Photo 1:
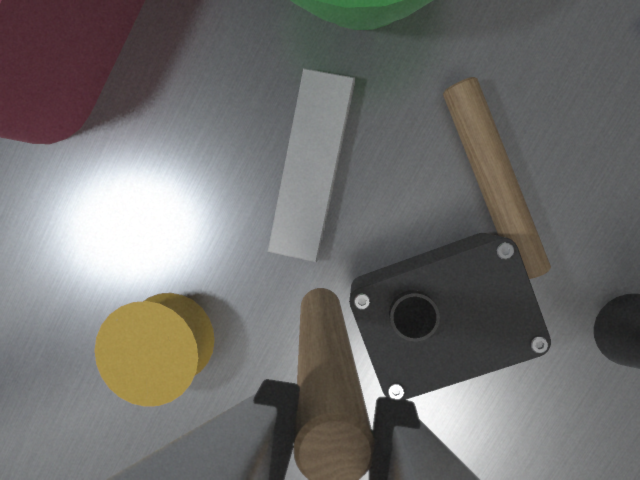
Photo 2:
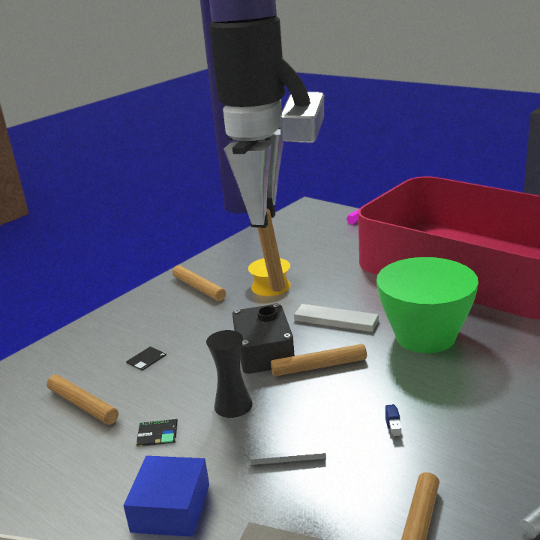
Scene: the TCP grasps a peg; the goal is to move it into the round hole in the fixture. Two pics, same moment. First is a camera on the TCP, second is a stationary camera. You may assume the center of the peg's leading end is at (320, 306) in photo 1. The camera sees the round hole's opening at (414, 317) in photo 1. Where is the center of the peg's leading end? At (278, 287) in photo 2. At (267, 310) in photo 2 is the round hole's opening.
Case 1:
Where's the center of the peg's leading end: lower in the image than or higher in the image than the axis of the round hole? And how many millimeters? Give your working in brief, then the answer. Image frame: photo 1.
Tip at (320, 306), round hole at (414, 317)
Gap along the axis ≈ 5.8 mm
Pushed straight in, it lands at (321, 303)
Its miss has a component of 12.4 px toward the top of the picture
Scale that way ≈ 2.5 px/mm
Offset = 12.4 / 2.5 = 5.0 mm
Final answer: higher, 5.0 mm
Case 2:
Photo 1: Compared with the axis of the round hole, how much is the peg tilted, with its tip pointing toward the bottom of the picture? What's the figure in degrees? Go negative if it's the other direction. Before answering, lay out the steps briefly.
Tip at (320, 306)
50 mm back along its center line: (326, 362)
If it were straight, that would be at (303, 347)
The difference has a component of 14.2 px toward the bottom of the picture
At about 3.6 px/mm, that's 14.2 / 3.6 = 3.9 mm
Its back end leans asin(3.9 / 50) = 4° that way, so its tip points toward the top of the picture
Final answer: -4
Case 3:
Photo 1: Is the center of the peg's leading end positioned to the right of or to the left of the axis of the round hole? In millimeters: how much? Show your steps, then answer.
Tip at (320, 306), round hole at (414, 317)
Gap along the axis ≈ 5.8 mm
Pushed straight in, it lands at (321, 303)
Its miss has a component of 93.1 px to the left
Scale that way ≈ 2.55 px/mm
Offset = 93.1 / 2.55 = 36.5 mm
Final answer: left, 36.5 mm
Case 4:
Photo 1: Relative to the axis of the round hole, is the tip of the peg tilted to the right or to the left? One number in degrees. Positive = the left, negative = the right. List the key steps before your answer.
Tip at (320, 306)
50 mm back along its center line: (326, 362)
If it were straight, that would be at (303, 347)
The difference has a component of 22.0 px to the right
At about 3.66 px/mm, that's 22.0 / 3.66 = 6.0 mm
Its back end leans asin(6.0 / 50) = 7° that way, so its tip points to the left
Final answer: 7
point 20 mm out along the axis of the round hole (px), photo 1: (421, 332)
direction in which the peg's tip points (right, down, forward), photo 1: [-0.03, -0.15, 0.99]
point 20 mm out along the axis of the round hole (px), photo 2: (265, 293)
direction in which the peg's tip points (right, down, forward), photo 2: [0.18, 0.82, 0.54]
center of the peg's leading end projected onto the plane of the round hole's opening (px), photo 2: (278, 292)
